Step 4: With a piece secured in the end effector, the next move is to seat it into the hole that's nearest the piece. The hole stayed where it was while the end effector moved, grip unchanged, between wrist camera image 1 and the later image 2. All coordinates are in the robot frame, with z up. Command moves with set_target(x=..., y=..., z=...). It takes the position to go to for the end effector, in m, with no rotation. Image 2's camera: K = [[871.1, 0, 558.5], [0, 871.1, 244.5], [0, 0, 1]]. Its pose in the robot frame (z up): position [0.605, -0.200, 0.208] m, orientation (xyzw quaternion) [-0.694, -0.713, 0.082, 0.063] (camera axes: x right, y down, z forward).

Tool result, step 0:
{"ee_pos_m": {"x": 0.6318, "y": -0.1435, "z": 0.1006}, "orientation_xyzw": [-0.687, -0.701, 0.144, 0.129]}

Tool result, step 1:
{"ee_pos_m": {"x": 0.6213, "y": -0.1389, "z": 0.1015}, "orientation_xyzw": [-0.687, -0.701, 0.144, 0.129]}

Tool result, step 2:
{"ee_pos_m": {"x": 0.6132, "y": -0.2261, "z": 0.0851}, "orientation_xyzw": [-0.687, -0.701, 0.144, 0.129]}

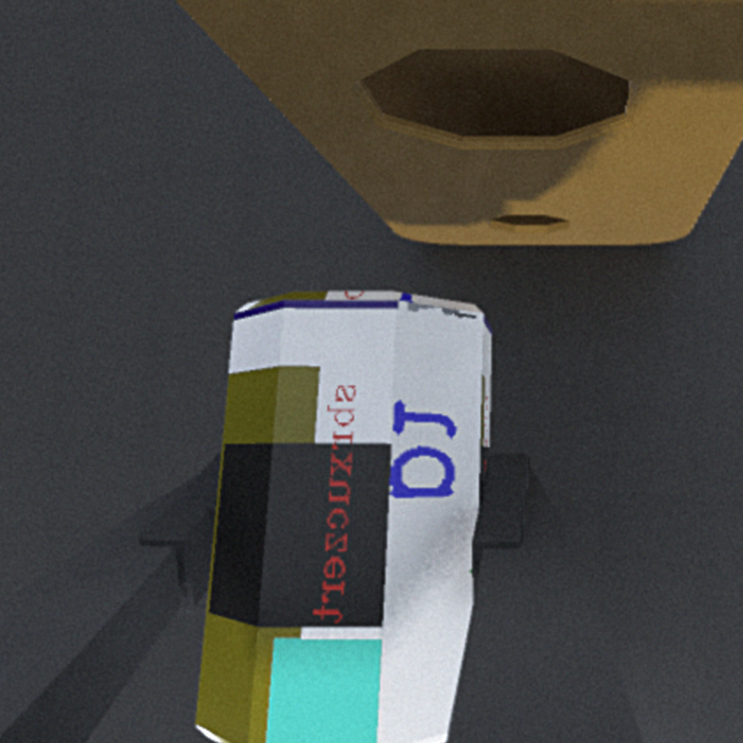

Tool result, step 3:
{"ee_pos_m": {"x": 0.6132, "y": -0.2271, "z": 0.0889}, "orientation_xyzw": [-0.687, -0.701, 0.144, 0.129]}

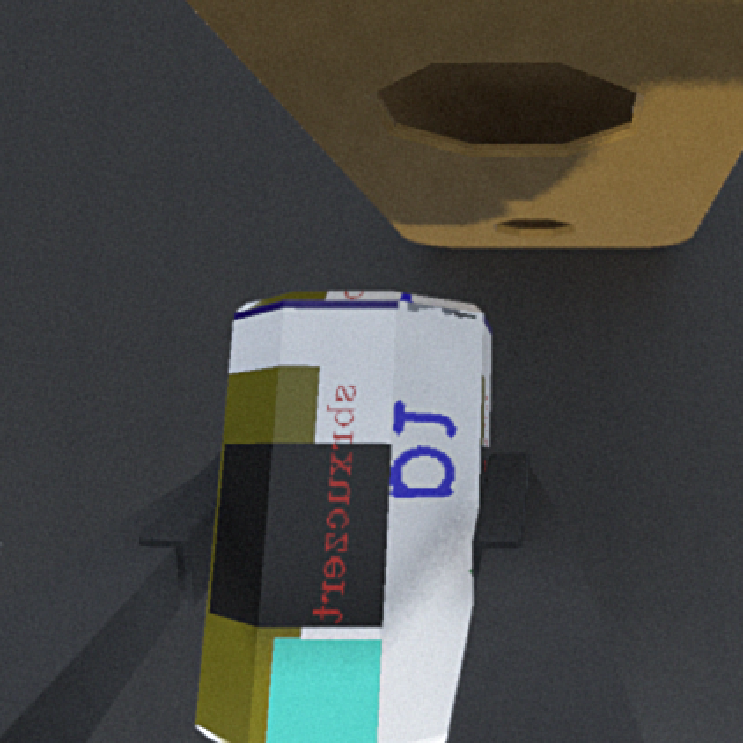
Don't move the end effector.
set_target(x=0.6132, y=-0.2271, z=0.0889)
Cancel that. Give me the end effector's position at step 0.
{"x": 0.6318, "y": -0.1435, "z": 0.1006}
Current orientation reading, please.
[-0.687, -0.701, 0.144, 0.129]
